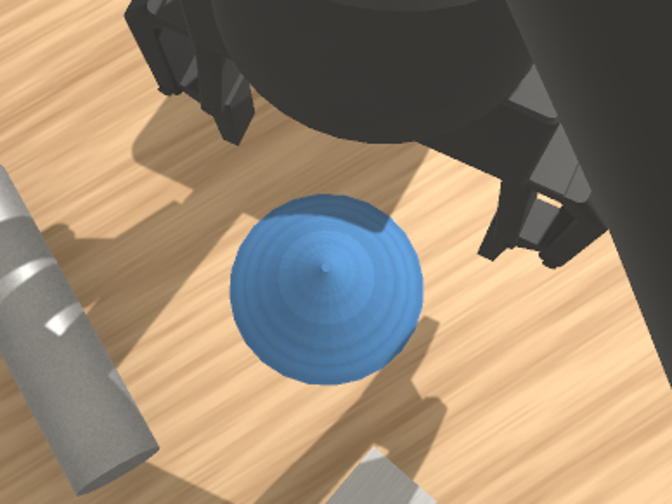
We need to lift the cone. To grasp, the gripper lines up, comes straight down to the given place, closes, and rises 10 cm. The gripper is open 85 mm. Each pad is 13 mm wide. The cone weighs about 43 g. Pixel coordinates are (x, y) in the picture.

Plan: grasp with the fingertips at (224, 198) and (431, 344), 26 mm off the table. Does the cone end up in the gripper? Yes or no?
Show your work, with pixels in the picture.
Way in: clear.
The fingers overlap it by 11 mm from their tips.
They meet a corner or a slope.
That's too steep for friction to hold.
Answer: No
